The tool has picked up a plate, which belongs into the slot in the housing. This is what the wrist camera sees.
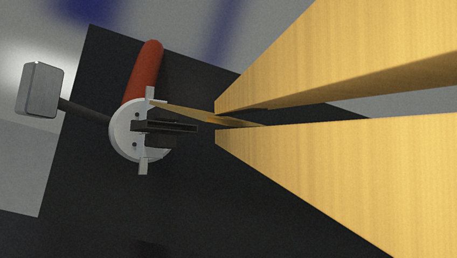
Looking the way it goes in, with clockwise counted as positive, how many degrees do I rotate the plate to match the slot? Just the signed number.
-2.6
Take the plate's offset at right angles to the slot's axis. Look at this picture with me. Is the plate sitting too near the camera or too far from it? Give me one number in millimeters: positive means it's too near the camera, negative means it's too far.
+5.8 mm
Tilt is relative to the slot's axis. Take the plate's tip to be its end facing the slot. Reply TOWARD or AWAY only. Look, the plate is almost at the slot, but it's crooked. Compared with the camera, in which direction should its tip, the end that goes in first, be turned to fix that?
TOWARD
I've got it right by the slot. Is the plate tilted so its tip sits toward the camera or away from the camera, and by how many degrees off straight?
Tip away from the camera, 2.9°
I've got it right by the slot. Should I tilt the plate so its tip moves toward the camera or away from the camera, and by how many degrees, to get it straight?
Tip toward the camera, 2.9°
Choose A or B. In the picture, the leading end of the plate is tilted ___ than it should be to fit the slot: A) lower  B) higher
B
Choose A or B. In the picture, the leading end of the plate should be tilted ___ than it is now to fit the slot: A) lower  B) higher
A
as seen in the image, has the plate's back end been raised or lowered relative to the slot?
it's been lowered.
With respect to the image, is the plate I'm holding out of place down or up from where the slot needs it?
up
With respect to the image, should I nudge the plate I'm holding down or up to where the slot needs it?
down
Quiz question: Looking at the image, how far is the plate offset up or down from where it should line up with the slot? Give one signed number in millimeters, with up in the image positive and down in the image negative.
+13.3 mm
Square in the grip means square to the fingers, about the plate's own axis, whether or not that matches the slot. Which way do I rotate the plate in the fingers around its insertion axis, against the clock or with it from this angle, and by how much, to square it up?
Against the clock, 8.3°
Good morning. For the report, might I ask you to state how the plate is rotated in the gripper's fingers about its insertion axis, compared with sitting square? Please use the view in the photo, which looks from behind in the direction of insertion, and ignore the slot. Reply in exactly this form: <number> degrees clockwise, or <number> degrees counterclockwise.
8.3 degrees clockwise
